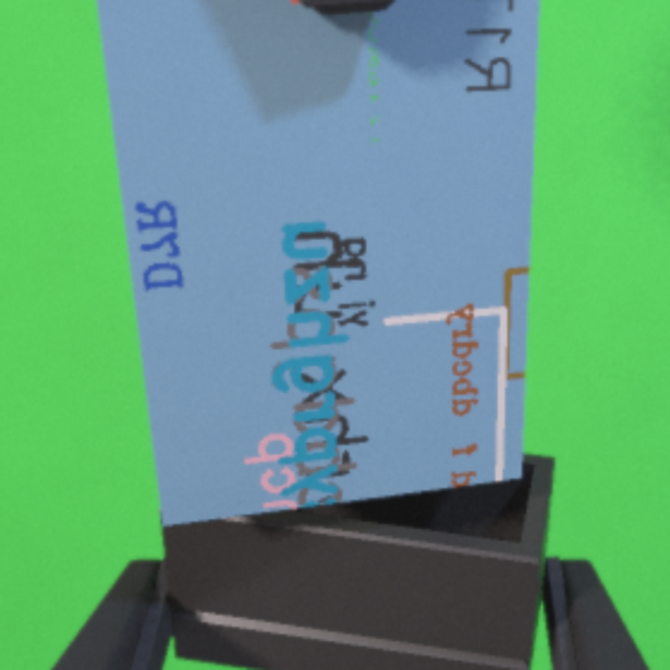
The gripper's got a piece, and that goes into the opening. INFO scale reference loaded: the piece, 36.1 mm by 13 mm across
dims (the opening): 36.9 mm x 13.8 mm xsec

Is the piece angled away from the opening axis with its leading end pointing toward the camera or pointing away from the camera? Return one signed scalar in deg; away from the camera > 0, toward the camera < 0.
-3
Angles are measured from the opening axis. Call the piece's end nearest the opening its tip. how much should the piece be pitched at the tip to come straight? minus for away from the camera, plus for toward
-3°
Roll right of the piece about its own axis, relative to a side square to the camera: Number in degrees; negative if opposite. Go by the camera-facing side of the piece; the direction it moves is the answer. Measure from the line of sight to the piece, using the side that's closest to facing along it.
6
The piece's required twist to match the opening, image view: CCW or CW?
CW
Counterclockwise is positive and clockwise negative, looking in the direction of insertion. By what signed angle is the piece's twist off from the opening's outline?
+22°
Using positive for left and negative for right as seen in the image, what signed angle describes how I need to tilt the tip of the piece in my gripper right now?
2°
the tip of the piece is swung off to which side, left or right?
right
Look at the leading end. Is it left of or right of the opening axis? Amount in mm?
Left, 2.8 mm
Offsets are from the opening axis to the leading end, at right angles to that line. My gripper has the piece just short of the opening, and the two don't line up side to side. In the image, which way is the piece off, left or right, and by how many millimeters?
Left, 2.8 mm
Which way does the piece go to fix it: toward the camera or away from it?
Away from the camera, 5.8 mm.
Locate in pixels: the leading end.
(341, 466)
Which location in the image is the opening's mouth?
(367, 480)
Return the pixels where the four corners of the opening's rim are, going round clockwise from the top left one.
(232, 424), (534, 464), (520, 543), (187, 496)
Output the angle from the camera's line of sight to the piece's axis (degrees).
55°
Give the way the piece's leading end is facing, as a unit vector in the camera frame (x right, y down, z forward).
[-0.02, 0.91, 0.41]
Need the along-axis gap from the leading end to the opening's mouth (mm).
6.5 mm
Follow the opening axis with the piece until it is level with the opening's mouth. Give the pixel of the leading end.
(341, 514)
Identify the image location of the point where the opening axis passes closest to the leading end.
(367, 433)
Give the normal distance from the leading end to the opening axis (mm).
6.4 mm
